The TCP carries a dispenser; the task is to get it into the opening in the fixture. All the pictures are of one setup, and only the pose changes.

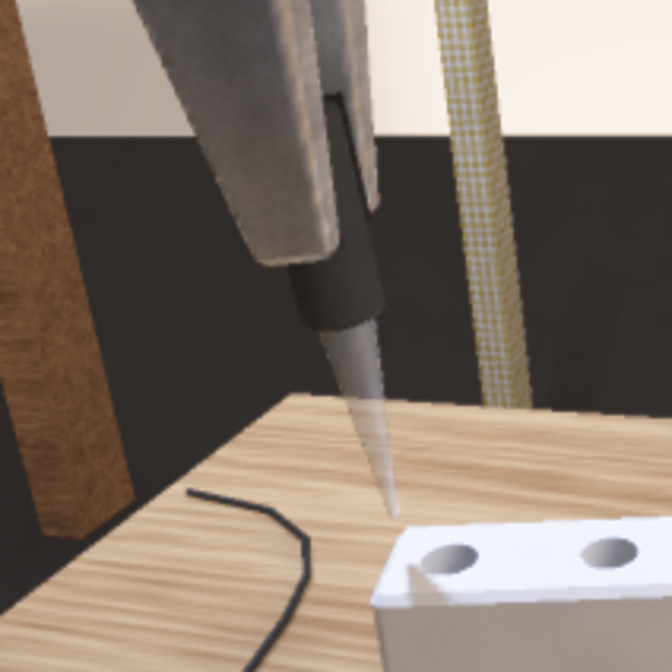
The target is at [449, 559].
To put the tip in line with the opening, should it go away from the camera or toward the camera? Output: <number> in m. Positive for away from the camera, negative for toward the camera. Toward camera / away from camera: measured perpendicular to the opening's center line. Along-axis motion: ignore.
-0.0049

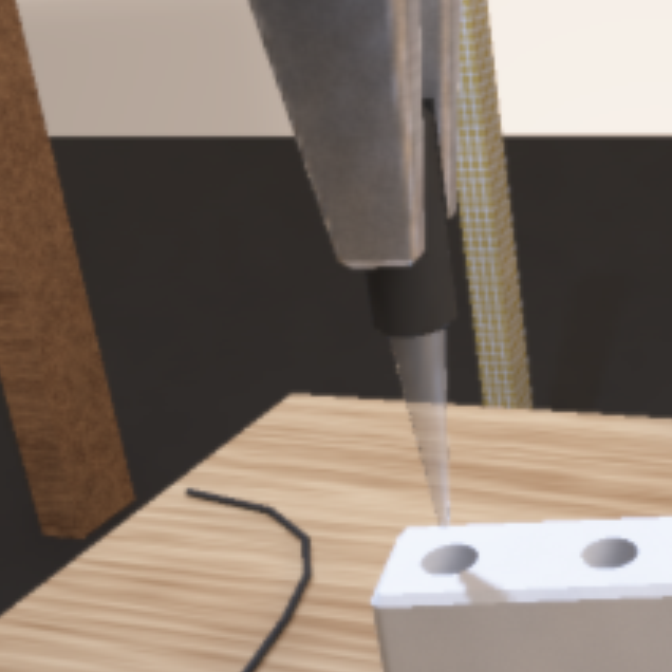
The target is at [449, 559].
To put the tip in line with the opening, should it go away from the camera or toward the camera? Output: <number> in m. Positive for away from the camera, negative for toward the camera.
+0.0002
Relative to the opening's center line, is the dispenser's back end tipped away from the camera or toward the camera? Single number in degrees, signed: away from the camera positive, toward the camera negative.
0

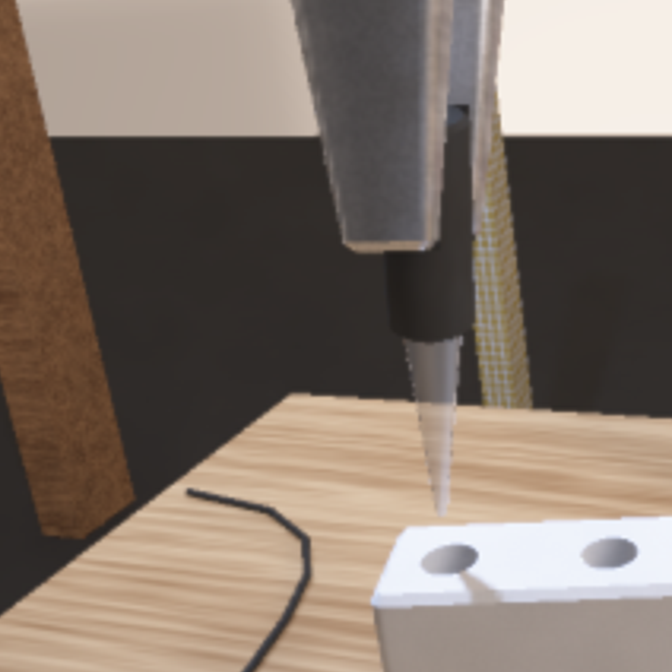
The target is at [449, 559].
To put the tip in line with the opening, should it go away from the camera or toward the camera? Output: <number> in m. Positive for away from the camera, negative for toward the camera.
-0.0001
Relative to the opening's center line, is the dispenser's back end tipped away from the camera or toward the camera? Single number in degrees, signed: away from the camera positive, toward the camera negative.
-10

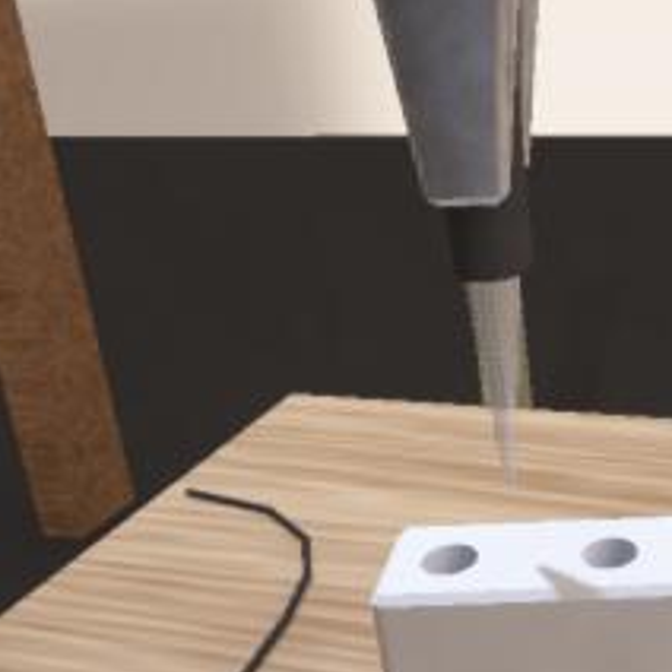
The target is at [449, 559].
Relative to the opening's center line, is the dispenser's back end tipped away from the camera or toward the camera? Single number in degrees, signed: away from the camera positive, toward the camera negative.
+2

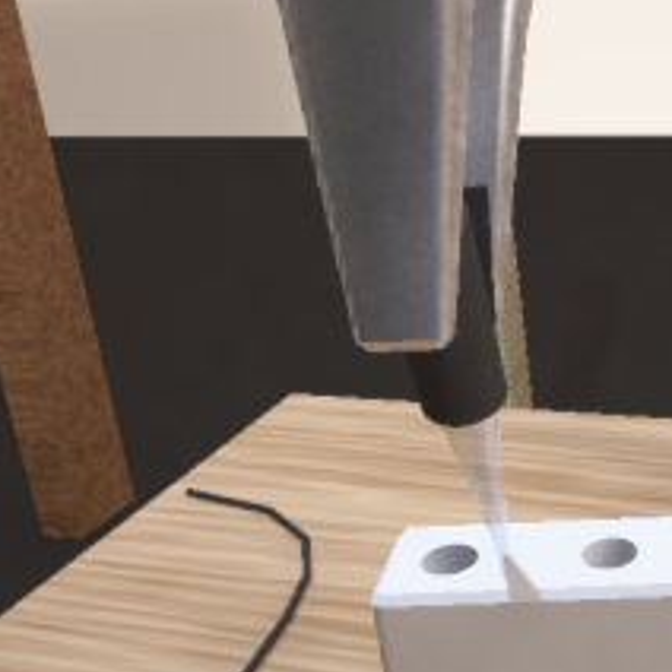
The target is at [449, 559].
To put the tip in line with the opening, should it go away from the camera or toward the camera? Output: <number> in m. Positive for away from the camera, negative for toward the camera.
+0.0024
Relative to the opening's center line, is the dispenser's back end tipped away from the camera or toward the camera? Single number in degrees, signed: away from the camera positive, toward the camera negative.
-19

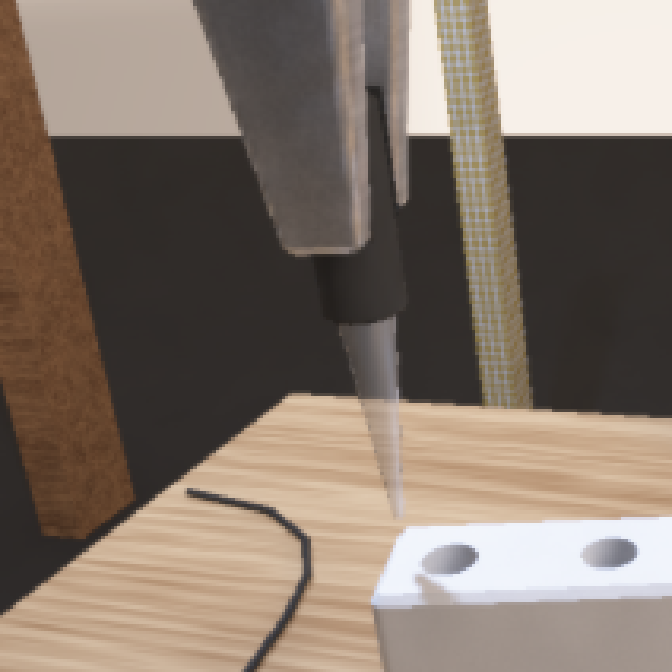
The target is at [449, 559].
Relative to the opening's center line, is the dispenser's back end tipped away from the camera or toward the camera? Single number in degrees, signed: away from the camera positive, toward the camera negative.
0

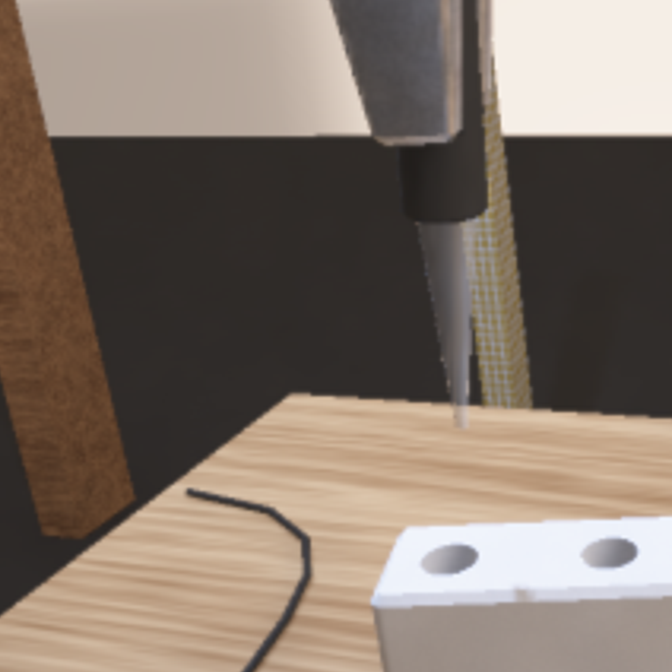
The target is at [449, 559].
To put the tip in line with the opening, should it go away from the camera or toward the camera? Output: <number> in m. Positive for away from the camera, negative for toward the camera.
-0.0001
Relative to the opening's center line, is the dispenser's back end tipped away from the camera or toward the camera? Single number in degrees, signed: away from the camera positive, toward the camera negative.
-1

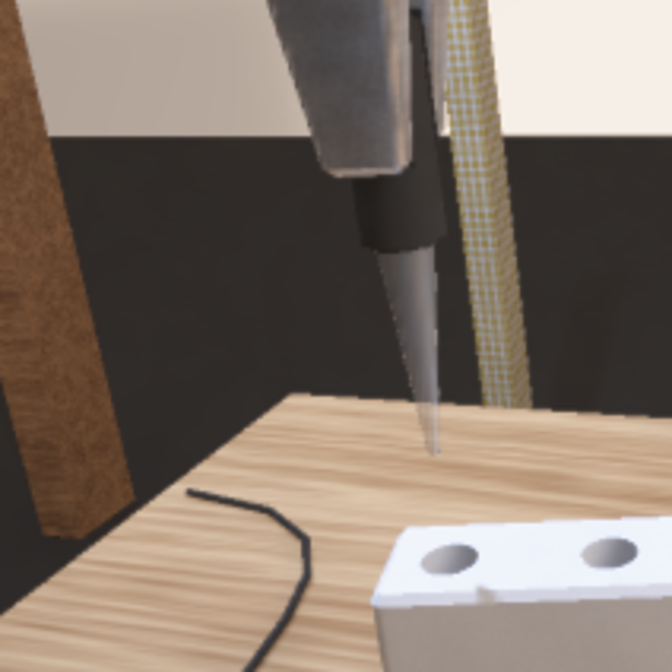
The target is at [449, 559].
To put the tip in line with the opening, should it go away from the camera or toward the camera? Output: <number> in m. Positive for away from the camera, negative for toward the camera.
0.0000
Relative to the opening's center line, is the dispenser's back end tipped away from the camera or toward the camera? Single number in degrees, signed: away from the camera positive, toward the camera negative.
0
